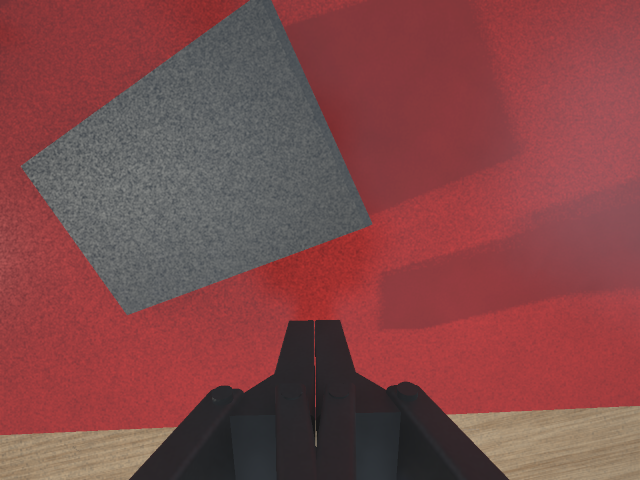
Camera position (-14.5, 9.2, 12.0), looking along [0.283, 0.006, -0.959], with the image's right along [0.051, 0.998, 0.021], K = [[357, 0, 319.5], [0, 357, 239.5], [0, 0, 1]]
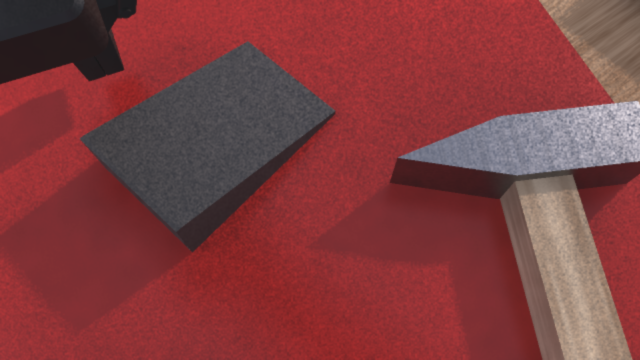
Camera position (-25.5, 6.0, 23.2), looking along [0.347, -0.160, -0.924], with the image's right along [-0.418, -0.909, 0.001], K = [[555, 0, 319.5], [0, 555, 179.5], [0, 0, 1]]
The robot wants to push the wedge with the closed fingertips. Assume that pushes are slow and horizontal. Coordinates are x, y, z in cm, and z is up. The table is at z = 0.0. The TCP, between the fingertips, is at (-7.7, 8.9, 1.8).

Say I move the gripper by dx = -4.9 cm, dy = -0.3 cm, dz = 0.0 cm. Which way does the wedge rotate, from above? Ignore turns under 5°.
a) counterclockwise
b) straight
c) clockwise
a

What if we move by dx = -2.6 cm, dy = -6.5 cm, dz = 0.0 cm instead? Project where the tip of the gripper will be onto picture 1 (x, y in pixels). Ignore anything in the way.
(99, 290)

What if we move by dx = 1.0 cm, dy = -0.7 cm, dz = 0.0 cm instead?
(295, 378)

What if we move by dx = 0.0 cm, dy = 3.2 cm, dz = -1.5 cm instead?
(402, 322)
